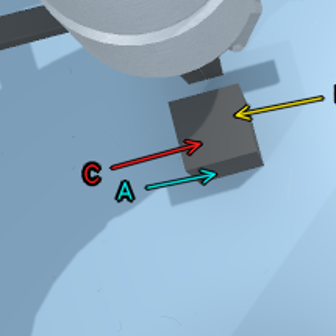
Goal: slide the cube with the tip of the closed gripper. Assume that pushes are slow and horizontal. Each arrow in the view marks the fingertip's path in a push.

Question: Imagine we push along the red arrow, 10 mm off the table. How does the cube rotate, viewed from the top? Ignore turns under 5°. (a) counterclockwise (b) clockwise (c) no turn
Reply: c
